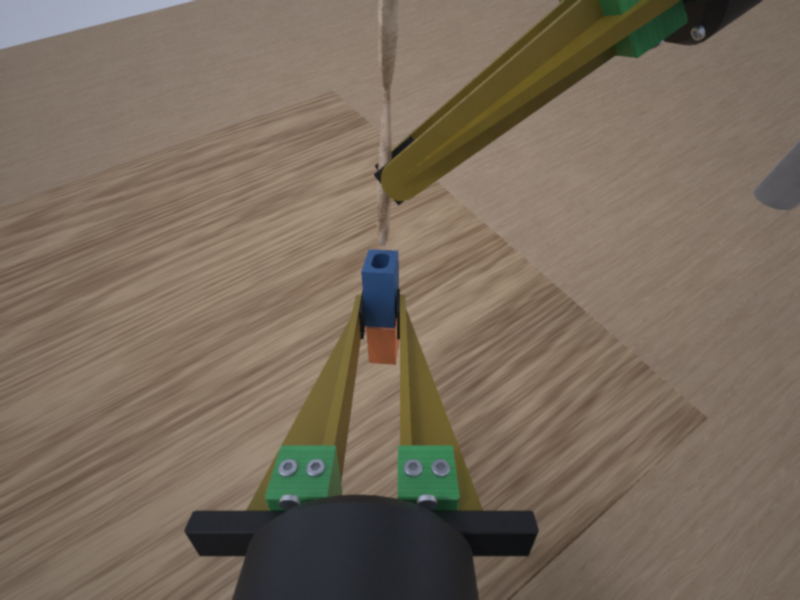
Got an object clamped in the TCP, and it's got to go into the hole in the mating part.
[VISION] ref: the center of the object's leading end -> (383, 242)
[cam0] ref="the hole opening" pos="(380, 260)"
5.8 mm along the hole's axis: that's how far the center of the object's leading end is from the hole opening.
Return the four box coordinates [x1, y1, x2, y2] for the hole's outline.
[371, 253, 389, 268]
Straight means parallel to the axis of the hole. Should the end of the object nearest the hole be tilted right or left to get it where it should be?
right
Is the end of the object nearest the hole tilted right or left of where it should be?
left
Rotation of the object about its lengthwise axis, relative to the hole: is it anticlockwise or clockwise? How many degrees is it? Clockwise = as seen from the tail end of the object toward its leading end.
clockwise, 2°
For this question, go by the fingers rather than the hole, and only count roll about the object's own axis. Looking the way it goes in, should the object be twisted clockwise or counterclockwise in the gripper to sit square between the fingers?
It should be twisted counterclockwise in the gripper.
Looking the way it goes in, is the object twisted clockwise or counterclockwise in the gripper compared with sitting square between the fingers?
It's twisted clockwise in the gripper.
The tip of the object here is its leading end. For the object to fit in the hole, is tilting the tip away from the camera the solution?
No
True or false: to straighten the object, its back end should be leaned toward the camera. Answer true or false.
false
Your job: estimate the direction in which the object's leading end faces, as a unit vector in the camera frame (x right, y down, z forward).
[-0.05, 0.78, 0.63]
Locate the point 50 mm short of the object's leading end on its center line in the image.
(385, 143)
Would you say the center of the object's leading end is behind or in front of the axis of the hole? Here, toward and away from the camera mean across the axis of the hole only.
behind
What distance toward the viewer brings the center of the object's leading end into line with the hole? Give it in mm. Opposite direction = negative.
+9.2
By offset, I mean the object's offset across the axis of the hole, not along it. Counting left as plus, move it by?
1.8 mm
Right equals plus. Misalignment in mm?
1.8 mm
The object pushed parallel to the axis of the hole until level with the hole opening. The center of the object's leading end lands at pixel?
(383, 251)
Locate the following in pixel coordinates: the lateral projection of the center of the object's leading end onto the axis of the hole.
(380, 251)
